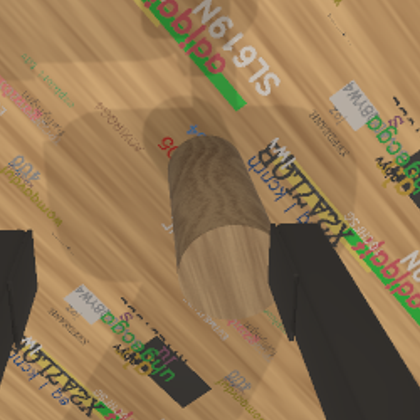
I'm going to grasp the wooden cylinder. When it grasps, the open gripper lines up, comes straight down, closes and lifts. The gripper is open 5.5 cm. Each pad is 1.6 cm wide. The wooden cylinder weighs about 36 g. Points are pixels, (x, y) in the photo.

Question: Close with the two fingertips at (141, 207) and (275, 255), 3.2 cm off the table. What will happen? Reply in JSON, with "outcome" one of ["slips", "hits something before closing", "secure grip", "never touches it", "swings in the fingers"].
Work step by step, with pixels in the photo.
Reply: Way in: clear.
The fingers overlap it by 3.8 cm from their tips.
Width at the pads: 3.2 cm
Once gripped, the pads press on it about 5° from head-on.
Weight: about 36 g
Center of mass: (216, 212), 1.1 cm horizontally from the middle of where it's gripped
The pads can hold that.
Answer: {"outcome": "secure grip"}
